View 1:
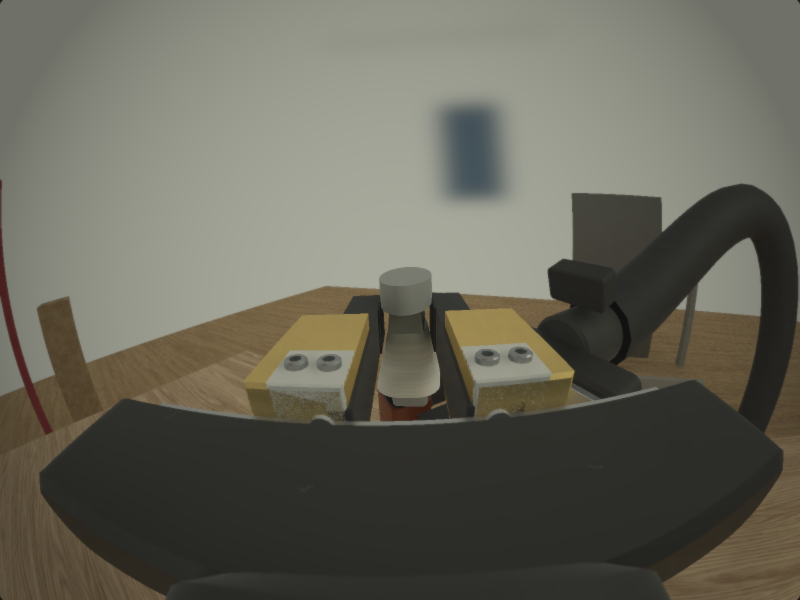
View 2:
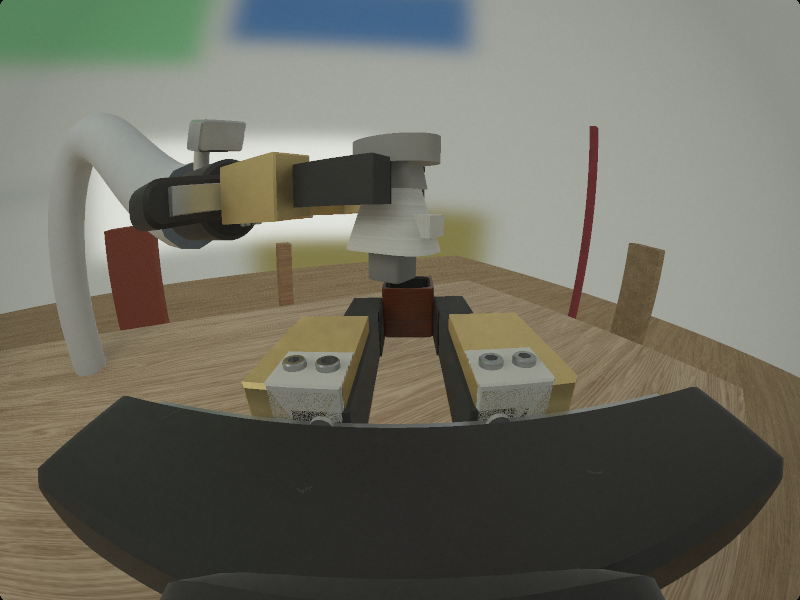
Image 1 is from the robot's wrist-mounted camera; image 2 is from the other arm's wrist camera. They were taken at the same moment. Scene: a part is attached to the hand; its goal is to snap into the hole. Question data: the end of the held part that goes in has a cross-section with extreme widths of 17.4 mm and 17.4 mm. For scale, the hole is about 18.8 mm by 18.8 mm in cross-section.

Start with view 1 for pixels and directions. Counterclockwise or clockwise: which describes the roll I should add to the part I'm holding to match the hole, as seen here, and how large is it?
Counterclockwise, 29.6°.
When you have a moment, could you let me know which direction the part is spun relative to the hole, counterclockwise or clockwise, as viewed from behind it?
Clockwise
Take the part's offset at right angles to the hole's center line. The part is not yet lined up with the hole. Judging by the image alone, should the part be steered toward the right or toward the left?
Toward the left
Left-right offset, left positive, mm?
-3.7 mm
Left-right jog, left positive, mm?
3.7 mm
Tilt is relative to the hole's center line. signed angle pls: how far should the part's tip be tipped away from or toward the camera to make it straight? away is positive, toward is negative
+2.1°
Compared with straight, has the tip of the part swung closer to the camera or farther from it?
closer
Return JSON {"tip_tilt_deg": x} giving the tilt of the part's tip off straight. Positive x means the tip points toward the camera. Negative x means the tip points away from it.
{"tip_tilt_deg": 2.1}
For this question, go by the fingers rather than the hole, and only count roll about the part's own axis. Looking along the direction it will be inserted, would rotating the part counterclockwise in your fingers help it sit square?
Yes
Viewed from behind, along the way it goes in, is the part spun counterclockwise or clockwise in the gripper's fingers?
clockwise
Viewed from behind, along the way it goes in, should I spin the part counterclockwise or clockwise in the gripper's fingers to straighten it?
counterclockwise
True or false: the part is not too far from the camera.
True
